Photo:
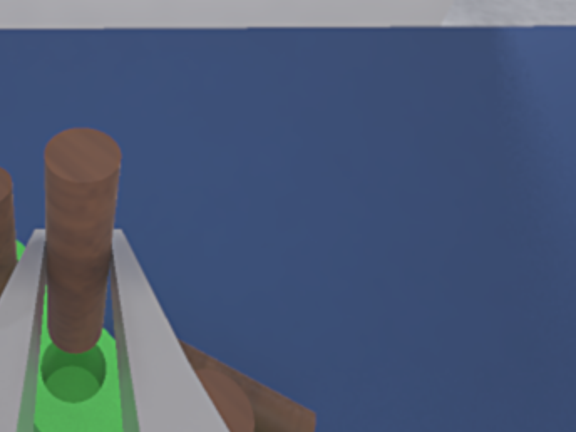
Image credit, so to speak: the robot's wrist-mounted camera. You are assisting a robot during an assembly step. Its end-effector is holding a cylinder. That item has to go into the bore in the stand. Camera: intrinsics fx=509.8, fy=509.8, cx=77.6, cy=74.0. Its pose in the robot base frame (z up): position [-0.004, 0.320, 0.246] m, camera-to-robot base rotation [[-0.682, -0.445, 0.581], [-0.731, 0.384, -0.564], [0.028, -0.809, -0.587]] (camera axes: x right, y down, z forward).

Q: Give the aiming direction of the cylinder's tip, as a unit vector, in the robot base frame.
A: [0.00, 0.00, -1.00]

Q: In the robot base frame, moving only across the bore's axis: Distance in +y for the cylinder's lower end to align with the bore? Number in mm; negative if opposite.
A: 2.8

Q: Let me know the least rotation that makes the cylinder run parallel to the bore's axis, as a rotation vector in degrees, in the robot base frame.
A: [0, 0, 0]

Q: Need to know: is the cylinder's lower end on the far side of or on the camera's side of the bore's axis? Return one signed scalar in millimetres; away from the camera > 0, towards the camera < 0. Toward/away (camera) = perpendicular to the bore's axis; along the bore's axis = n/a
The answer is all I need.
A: 4.1

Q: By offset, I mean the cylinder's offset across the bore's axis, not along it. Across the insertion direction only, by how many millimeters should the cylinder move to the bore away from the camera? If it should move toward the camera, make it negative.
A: -4.1 mm

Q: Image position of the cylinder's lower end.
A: (74, 325)

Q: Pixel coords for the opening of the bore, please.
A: (73, 366)

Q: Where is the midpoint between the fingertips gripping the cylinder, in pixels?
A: (78, 245)

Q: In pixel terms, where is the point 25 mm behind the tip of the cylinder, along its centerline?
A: (77, 279)

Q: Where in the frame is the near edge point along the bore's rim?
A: (71, 403)

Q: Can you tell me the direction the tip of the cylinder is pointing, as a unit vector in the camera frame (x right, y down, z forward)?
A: [-0.03, 0.81, 0.59]

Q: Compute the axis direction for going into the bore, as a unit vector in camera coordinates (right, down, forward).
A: [-0.03, 0.81, 0.59]

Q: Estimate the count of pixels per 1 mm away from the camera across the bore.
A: 3.2

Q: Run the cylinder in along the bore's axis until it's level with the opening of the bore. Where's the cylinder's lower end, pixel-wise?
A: (73, 353)

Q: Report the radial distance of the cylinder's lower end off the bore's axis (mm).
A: 4.1
